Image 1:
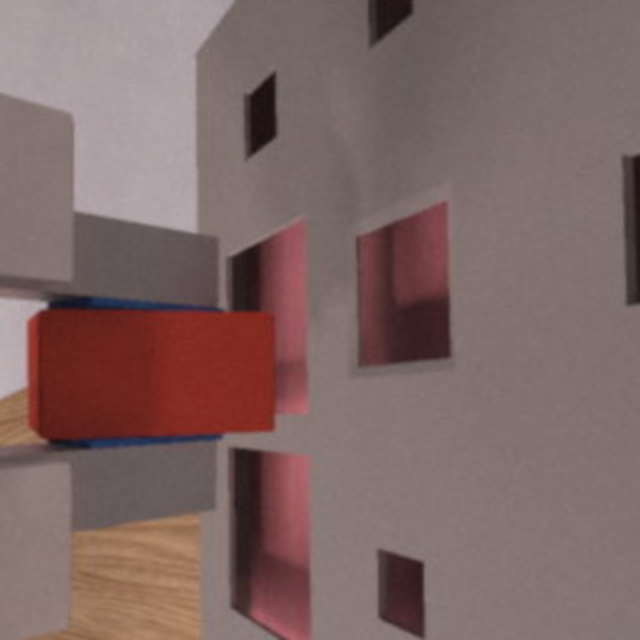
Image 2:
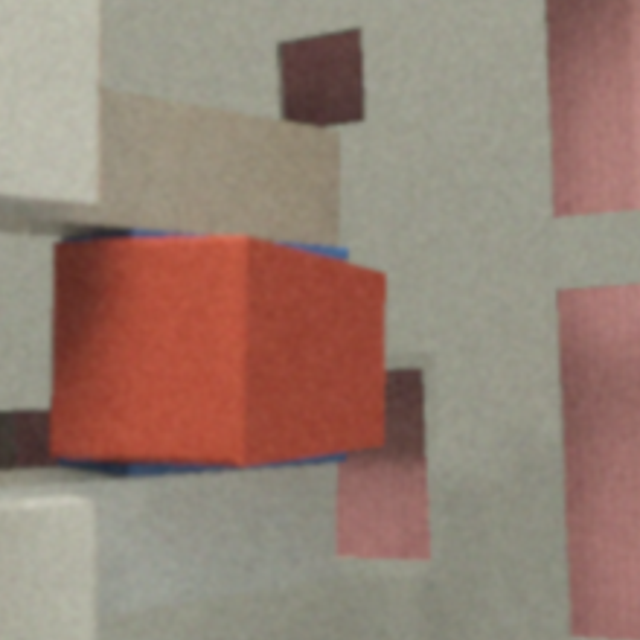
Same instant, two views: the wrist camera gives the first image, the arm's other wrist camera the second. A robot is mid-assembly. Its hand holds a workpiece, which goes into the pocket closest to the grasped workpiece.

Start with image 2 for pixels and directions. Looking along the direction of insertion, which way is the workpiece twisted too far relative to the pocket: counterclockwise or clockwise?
clockwise

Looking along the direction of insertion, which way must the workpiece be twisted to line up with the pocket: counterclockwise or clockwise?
counterclockwise

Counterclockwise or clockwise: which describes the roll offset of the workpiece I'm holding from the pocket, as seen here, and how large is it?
Clockwise, 3.1°.

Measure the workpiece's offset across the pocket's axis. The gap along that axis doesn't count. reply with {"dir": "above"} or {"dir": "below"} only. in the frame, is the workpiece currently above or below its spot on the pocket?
{"dir": "above"}

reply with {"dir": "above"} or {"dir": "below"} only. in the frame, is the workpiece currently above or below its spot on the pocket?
{"dir": "above"}

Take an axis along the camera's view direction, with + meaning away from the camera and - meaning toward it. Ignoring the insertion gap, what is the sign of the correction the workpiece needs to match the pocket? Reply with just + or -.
+

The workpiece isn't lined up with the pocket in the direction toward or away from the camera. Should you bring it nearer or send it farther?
Farther

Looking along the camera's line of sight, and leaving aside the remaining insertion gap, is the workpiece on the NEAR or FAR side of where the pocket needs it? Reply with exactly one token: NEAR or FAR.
NEAR

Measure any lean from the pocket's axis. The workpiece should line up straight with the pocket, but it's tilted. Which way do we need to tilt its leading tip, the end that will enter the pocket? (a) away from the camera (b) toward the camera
b

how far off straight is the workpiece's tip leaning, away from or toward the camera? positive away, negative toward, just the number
+2.6°

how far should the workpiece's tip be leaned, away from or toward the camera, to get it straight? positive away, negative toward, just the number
-2.6°
